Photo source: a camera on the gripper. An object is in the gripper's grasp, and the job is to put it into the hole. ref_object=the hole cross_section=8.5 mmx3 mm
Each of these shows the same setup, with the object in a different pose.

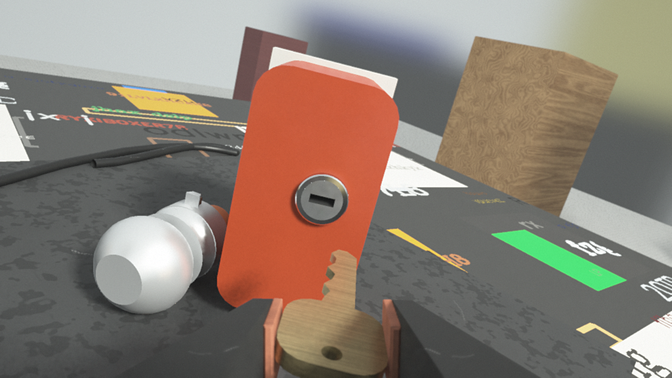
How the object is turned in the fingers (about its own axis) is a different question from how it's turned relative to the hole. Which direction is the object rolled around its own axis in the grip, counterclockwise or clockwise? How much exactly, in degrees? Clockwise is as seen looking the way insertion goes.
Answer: 13.1° clockwise

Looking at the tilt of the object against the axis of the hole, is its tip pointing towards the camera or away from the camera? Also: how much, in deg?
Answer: 1.0° away

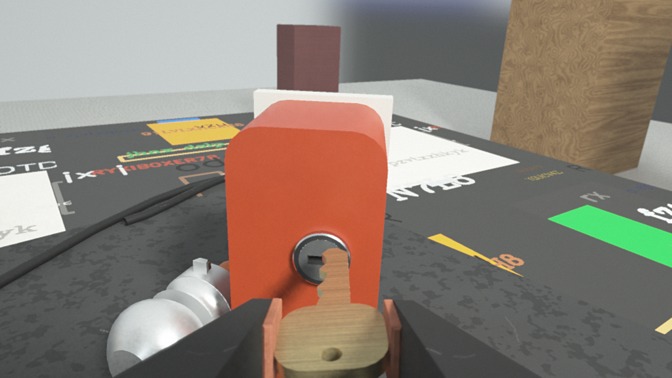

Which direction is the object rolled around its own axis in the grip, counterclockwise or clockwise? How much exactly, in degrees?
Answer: 4.7° counterclockwise

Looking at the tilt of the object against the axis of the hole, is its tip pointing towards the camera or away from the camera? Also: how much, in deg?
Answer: 3.6° away

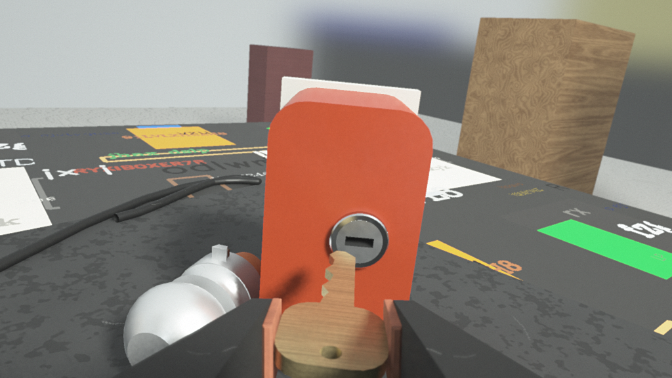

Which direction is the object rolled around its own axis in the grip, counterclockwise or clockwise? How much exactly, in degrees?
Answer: 5.2° clockwise

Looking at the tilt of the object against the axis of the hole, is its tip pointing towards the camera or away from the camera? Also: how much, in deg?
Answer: 1.4° away

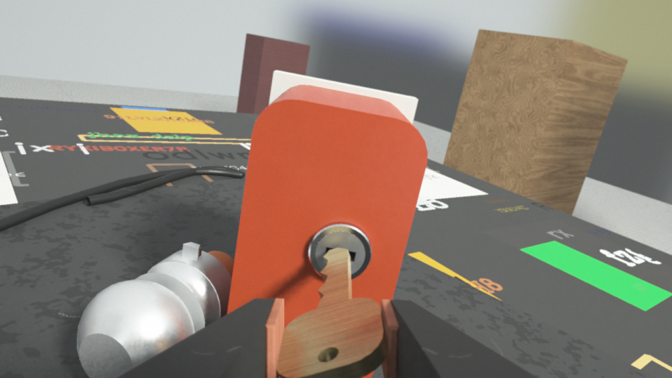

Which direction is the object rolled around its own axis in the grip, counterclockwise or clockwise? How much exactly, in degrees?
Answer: 19.6° counterclockwise

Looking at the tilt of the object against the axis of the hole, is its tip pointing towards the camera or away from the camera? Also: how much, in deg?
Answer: 0.1° away

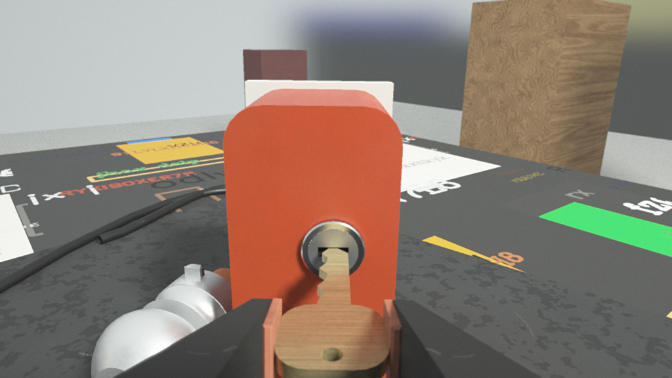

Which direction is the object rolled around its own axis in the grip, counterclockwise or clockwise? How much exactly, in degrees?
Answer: 0.0°

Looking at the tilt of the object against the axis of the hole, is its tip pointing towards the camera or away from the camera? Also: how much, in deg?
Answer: 0.0°
